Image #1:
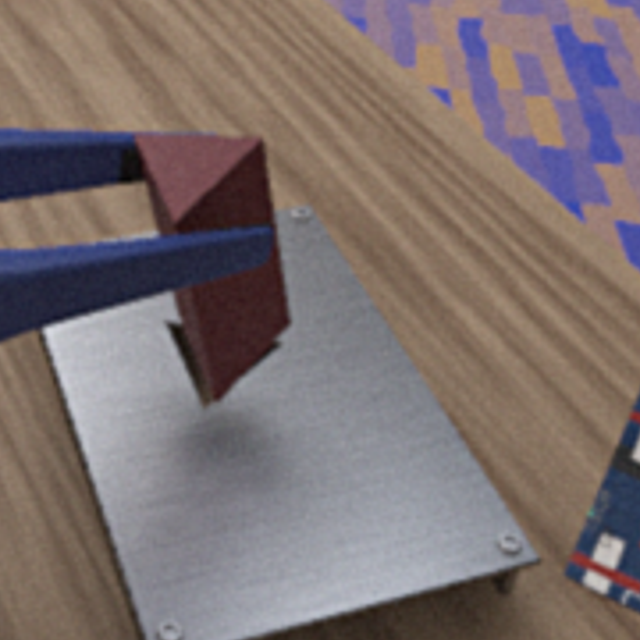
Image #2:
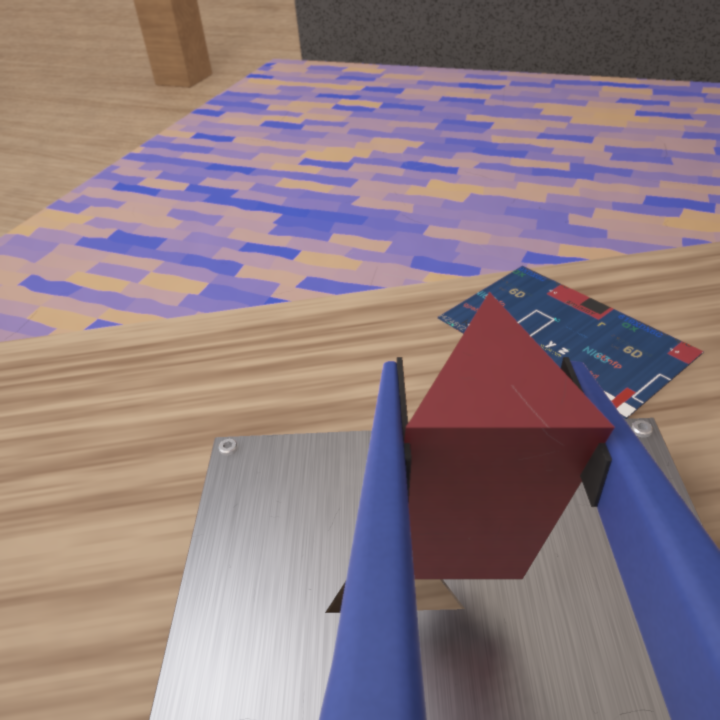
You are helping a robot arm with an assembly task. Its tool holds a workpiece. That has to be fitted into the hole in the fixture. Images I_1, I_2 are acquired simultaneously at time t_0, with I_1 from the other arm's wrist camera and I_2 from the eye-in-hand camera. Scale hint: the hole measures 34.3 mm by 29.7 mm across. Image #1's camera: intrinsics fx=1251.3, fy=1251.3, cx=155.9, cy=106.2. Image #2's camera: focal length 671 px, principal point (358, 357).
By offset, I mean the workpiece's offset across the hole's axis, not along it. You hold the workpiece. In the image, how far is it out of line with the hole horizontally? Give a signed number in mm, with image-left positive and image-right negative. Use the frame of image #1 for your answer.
-2.7 mm

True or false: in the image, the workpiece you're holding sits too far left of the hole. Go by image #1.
False

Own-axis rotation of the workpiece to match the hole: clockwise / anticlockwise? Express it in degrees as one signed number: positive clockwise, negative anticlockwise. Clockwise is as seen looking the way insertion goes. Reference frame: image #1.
0

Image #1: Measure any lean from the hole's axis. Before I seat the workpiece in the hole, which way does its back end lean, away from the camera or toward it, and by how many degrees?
Toward the camera, by 9 degrees.

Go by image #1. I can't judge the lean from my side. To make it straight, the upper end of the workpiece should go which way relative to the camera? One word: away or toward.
away

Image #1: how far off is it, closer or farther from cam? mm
closer, 14.5 mm

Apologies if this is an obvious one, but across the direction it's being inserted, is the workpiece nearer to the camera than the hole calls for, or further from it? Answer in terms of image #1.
nearer

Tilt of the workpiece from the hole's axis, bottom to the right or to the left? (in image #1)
right

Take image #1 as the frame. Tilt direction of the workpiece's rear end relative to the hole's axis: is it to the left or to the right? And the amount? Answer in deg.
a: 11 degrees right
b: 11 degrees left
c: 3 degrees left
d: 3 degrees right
b

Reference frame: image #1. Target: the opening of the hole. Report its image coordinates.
(217, 356)

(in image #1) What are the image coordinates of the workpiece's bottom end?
(228, 347)

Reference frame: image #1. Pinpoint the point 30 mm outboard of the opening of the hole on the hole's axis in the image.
(225, 273)

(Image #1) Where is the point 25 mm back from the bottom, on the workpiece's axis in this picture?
(215, 285)

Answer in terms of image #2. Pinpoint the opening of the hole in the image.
(393, 574)

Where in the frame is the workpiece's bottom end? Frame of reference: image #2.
(452, 542)

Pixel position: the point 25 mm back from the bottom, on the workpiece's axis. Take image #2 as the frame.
(466, 496)

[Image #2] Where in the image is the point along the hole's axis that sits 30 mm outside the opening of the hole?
(387, 501)

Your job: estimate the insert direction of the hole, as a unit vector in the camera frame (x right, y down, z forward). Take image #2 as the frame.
[0.07, 0.76, 0.64]

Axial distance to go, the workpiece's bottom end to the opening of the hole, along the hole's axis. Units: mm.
18.3 mm

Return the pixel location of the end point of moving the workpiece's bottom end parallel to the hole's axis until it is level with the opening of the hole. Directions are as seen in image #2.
(451, 585)

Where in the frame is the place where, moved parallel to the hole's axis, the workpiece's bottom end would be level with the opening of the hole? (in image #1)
(223, 397)
